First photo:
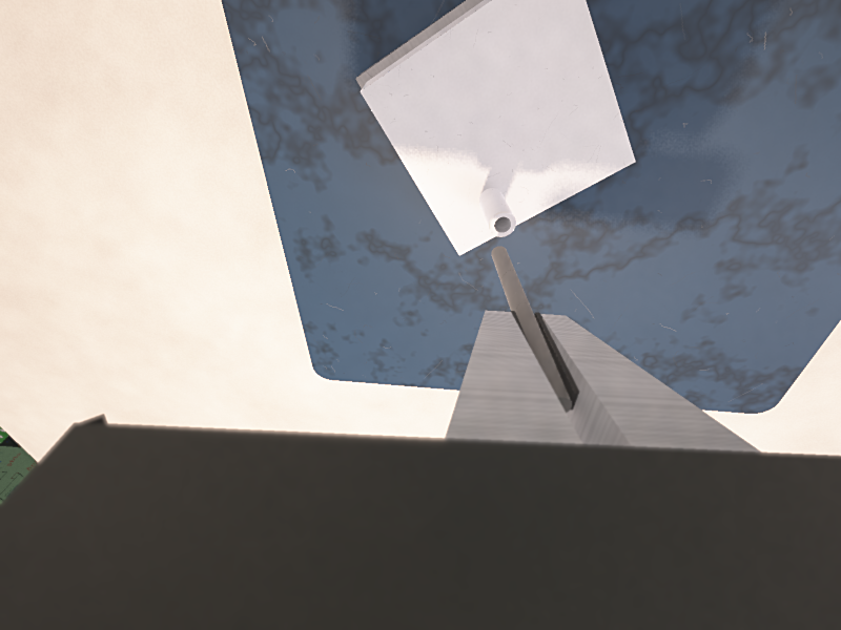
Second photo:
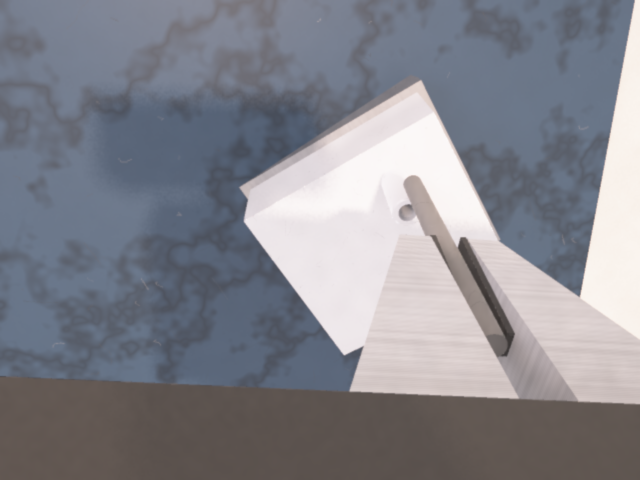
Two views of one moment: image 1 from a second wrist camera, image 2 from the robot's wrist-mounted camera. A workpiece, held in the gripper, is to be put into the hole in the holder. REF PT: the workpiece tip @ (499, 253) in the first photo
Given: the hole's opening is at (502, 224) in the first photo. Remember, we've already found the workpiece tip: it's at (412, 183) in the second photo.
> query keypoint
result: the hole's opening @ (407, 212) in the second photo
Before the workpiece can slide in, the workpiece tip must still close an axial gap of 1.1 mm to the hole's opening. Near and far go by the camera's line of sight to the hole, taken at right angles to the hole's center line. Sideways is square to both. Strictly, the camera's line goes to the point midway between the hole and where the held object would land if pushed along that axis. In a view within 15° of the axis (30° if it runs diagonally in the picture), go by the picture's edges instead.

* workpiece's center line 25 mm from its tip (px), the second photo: (434, 228)
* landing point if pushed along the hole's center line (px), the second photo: (411, 182)
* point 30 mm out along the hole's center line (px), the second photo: (432, 272)
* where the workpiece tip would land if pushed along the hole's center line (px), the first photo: (498, 251)
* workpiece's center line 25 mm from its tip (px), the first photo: (515, 296)
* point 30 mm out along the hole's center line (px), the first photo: (525, 273)

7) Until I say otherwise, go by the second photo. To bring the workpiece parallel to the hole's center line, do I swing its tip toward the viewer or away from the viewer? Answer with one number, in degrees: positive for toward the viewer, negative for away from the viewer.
0

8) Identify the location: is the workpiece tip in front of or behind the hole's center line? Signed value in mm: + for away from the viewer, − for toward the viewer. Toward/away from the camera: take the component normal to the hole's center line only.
-7.6

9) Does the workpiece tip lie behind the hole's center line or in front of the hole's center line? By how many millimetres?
in front, 7.6 mm
